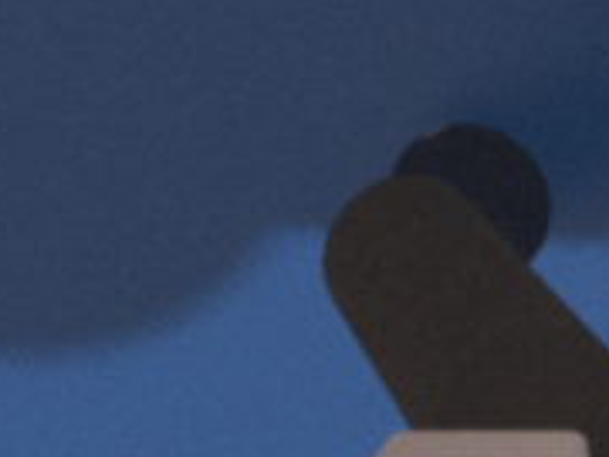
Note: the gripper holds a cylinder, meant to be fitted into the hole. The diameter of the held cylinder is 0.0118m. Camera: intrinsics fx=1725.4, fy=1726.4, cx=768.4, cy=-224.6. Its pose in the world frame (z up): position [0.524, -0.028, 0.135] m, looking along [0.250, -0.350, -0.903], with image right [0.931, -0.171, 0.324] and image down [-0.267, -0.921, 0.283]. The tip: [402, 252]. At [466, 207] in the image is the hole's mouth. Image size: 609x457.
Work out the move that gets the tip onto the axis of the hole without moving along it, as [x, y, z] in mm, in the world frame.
[2.0, -0.3, 0.8]
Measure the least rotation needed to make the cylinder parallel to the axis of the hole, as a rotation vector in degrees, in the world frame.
[-8, -28, 6]
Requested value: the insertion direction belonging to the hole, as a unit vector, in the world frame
[0.33, -0.30, -0.90]
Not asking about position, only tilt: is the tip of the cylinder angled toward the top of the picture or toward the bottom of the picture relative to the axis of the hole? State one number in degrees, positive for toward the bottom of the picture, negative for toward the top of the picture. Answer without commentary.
-1
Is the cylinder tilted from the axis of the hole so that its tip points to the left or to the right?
Left
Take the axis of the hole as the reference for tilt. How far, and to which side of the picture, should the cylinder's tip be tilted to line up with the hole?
30° to the right
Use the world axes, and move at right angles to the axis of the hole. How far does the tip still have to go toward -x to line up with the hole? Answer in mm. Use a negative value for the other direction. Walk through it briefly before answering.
Move to the right ≈ 2.1 mm, along [0.91, -0.15, 0.39]
Move toward the bottom of the picture ≈ 0.0 mm, along [-0.25, -0.94, 0.22]
x: 2.1 × 0.91 + 0.0 × -0.25 = 1.9 mm
Answer: -1.9
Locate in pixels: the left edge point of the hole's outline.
[383, 205]
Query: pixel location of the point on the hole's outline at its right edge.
[551, 208]
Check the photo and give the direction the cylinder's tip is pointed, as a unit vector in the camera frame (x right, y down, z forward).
[-0.44, -0.08, 0.90]
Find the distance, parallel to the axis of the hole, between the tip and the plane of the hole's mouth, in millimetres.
10.7 mm
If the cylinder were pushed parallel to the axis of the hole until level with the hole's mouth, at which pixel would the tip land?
[440, 206]
